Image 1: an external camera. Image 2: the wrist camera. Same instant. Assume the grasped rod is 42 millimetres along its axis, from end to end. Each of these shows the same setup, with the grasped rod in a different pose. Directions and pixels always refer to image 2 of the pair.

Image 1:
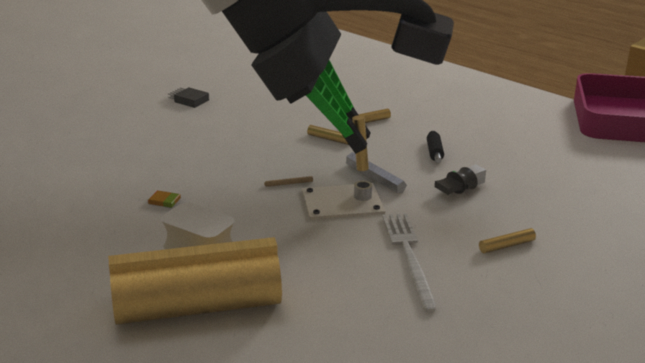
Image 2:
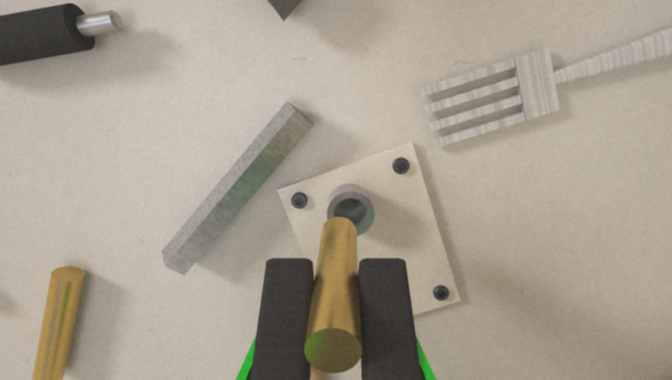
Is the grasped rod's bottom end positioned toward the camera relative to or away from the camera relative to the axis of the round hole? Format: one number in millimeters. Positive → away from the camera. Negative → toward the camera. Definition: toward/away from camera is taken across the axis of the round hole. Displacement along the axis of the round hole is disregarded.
+0.9
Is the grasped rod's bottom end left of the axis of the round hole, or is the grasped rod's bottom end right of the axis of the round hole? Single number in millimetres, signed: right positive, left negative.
-3.6
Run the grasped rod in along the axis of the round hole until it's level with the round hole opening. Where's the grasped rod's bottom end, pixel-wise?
(338, 218)

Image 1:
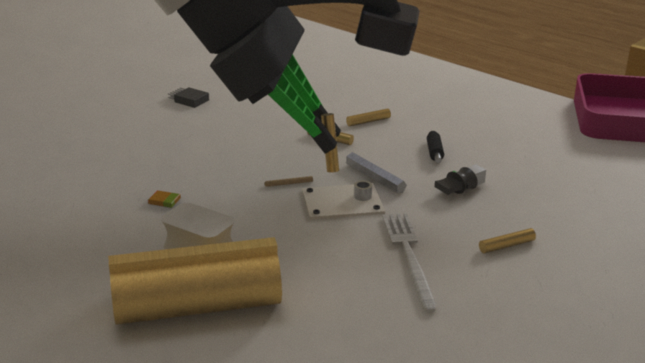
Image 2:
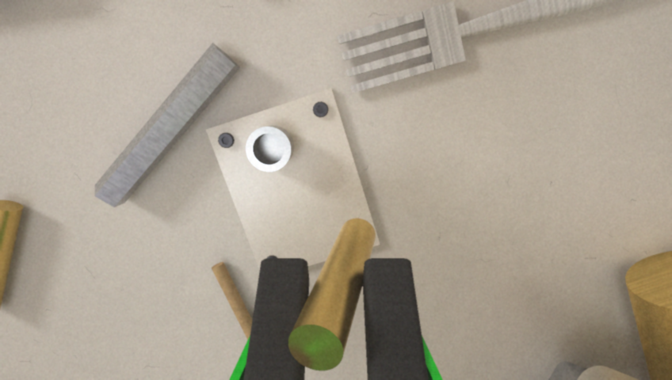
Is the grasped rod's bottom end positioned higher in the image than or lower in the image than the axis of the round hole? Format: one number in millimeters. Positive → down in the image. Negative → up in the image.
+19.9
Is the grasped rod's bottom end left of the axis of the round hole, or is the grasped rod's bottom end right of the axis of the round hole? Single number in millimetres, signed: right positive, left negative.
+27.0
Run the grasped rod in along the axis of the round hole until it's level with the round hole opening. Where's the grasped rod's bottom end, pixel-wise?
(353, 210)

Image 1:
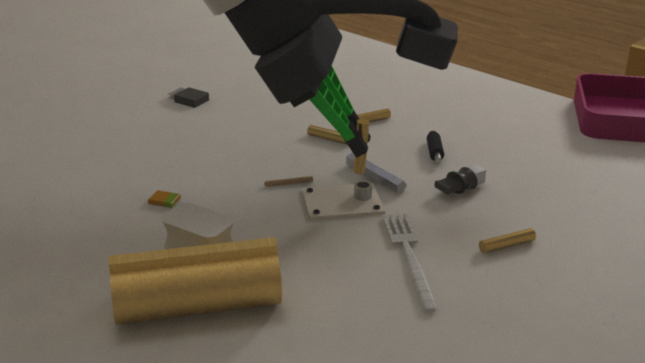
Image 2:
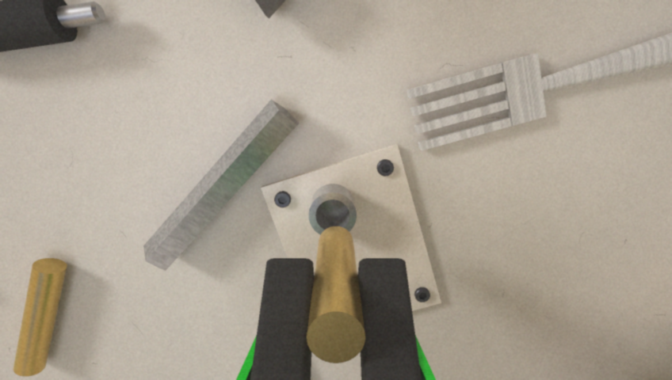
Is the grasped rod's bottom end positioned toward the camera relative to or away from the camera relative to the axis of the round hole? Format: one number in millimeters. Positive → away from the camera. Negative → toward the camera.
+3.3
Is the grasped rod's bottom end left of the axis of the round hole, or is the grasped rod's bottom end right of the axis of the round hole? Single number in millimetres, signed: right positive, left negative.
+1.1
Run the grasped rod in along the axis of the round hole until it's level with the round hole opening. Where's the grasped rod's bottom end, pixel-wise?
(336, 226)

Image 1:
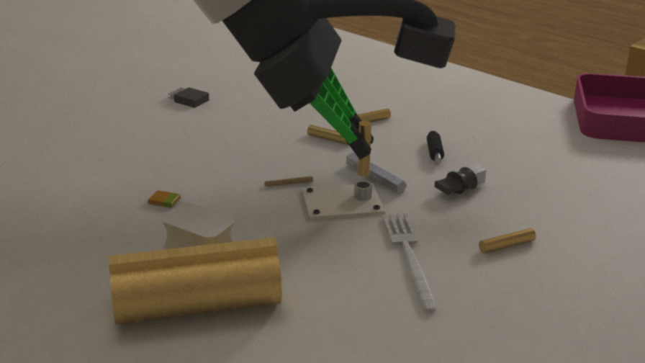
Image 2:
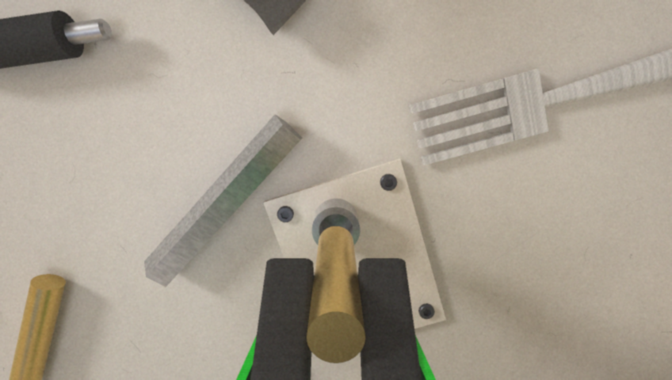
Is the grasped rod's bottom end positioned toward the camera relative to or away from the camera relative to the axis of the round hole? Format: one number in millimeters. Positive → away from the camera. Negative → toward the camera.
0.0
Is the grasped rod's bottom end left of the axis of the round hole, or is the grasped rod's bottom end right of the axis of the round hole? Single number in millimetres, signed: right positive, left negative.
0.0
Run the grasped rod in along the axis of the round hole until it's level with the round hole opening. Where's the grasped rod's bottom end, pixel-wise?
(335, 230)
